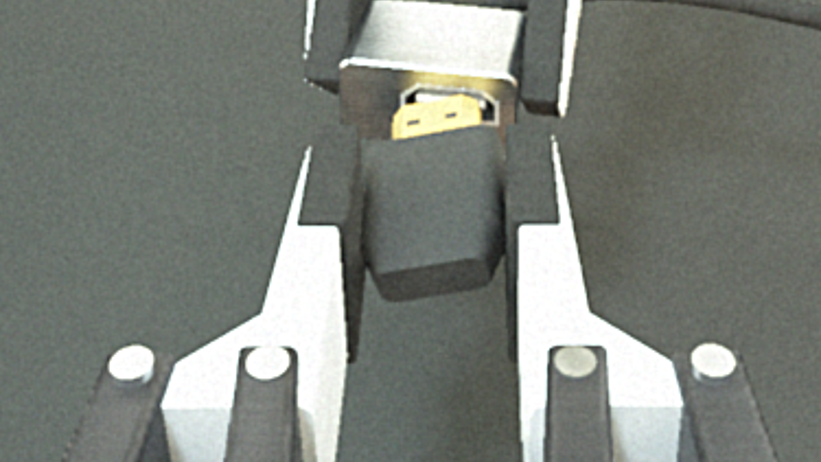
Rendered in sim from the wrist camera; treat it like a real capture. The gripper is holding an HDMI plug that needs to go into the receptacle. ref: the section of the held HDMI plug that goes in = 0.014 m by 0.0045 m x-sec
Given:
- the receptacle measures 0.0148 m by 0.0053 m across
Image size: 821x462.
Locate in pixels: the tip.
[436, 109]
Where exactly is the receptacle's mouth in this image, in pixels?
[449, 104]
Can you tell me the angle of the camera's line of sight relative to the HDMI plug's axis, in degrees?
45°
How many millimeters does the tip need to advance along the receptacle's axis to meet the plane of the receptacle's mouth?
2 mm
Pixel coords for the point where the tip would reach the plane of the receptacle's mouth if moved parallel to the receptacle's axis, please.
[438, 102]
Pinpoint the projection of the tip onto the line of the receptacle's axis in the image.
[447, 111]
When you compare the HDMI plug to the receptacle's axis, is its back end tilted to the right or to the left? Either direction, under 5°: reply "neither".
right
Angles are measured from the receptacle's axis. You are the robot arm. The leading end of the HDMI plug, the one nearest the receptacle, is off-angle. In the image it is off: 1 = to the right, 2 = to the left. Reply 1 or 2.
2
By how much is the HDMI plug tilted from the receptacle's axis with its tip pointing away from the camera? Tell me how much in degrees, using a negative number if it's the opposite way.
-8
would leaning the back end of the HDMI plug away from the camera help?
no
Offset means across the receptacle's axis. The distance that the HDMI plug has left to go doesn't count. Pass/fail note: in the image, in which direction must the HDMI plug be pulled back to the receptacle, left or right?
Right
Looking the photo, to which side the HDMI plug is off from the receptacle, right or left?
Left
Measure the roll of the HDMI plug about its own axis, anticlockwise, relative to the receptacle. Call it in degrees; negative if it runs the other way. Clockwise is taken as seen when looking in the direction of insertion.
+15
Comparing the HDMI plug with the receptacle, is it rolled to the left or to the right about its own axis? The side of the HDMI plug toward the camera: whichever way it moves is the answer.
left
